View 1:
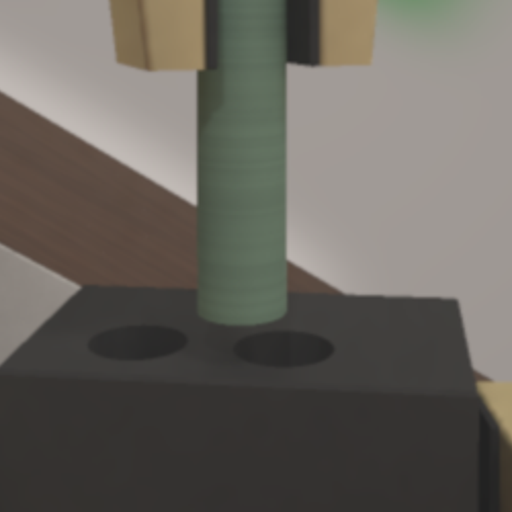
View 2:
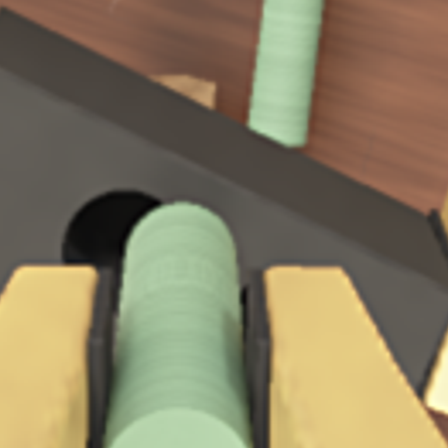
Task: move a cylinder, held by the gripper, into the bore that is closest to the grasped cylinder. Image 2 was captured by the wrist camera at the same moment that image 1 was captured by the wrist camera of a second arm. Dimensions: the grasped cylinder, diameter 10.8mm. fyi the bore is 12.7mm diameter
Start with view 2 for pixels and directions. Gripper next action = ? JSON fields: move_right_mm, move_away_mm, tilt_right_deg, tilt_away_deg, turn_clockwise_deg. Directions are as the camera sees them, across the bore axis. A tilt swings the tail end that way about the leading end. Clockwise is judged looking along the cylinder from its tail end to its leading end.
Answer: {"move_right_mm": -5.8, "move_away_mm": 1.5, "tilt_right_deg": 0, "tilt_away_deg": 0, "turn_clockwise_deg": 0}
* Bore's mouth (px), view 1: (283, 348)
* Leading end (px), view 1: (241, 309)
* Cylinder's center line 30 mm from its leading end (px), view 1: (241, 64)
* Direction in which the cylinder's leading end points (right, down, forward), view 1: [0.00, 1.00, 0.03]
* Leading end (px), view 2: (181, 258)
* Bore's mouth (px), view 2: (124, 251)
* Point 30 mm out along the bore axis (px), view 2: (110, 366)
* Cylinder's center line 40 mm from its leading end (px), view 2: (178, 433)
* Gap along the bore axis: 5.8 mm
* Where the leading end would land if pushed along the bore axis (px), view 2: (181, 240)
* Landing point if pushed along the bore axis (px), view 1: (241, 357)
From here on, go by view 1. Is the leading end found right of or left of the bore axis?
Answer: Left
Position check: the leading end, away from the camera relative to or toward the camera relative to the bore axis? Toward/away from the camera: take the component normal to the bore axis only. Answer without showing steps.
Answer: Toward
